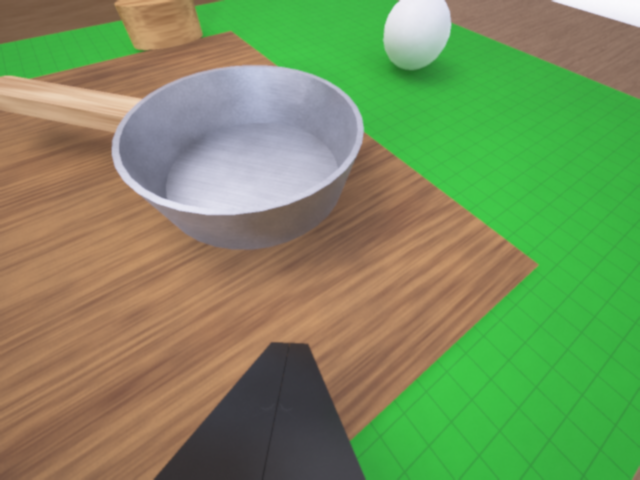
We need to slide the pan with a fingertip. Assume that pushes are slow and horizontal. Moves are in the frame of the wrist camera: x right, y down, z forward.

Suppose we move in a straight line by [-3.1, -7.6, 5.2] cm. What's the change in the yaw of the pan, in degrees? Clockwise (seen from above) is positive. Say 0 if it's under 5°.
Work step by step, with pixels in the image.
The push goes from [290, 348] to [243, 174].
In the image, it goes mostly up.
The center of mass is at [239, 157]. Projected to the push's height, it's at [232, 129].
The push's line passes through the center of mass.
Pushing up, through the center of mass, slides it with almost no turn.
Answer: 0
